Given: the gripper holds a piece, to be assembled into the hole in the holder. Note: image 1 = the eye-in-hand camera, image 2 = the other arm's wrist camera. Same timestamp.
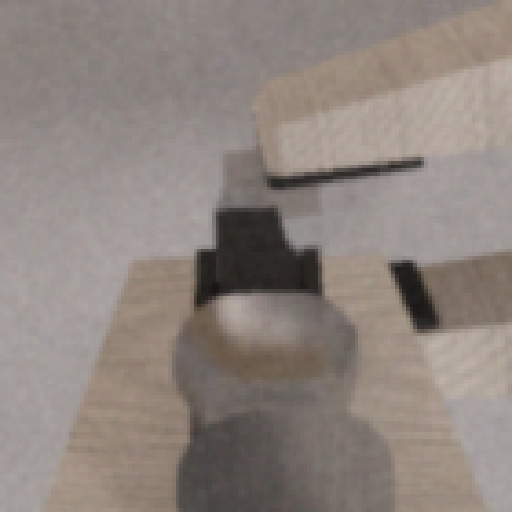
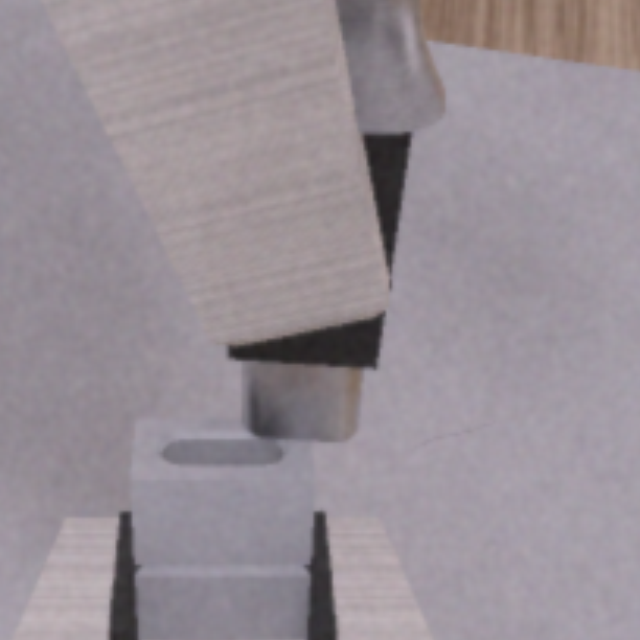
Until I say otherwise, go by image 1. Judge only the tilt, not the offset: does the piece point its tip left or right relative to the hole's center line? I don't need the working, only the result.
Left
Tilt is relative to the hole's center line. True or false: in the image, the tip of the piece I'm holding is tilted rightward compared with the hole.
False
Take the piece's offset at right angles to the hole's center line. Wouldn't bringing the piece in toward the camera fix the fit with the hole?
No
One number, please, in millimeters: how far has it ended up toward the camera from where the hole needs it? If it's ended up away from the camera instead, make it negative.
+7.9 mm
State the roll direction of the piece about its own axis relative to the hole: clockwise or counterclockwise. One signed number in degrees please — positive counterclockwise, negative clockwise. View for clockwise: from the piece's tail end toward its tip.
-7
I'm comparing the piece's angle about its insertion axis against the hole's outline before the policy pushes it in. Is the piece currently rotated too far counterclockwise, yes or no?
No.
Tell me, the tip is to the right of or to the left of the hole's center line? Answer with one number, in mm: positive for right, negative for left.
-4.4
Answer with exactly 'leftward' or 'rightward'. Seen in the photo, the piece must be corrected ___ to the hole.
rightward
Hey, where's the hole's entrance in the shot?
(282, 298)
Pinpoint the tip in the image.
(241, 235)
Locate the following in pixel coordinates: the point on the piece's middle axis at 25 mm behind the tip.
(257, 343)
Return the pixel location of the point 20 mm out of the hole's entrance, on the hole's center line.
(287, 390)
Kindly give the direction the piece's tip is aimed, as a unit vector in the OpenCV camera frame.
[-0.05, -0.34, 0.94]
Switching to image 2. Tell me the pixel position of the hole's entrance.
(222, 447)
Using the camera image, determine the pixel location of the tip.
(299, 426)
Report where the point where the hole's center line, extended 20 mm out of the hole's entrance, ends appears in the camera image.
(222, 278)
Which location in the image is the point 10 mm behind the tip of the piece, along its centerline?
(303, 349)
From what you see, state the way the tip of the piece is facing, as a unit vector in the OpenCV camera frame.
[0.00, 0.78, 0.63]
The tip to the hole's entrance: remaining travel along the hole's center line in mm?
0.3 mm
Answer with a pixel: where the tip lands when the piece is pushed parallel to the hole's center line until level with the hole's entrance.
(299, 429)
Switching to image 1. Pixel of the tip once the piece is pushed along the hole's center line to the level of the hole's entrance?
(241, 234)
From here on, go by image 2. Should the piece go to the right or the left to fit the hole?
It should go to the left.
